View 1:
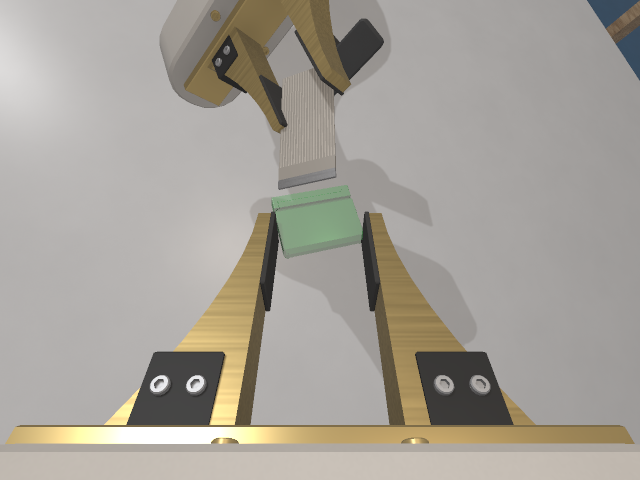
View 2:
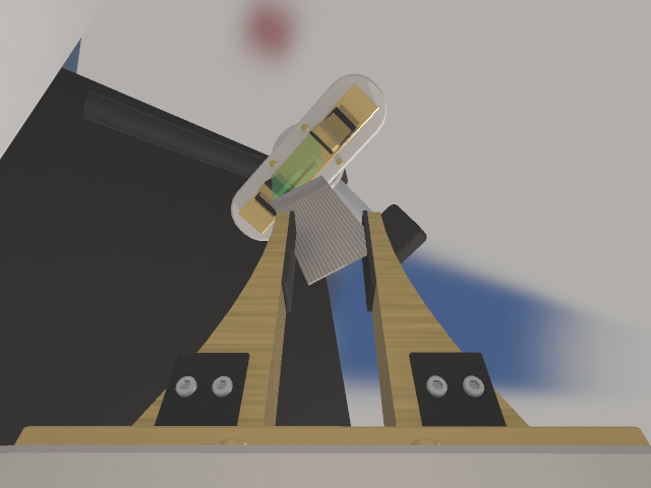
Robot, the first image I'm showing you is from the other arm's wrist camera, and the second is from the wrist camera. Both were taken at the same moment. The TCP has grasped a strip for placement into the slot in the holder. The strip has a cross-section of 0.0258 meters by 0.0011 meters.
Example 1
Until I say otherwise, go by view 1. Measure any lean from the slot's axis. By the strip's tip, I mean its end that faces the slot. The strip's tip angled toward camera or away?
away

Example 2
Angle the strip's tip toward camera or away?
toward

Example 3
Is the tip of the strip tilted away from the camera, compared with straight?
Yes

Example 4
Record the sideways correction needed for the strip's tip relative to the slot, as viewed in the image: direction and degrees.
Right, 15°

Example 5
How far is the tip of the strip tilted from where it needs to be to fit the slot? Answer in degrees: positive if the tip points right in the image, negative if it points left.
-15°
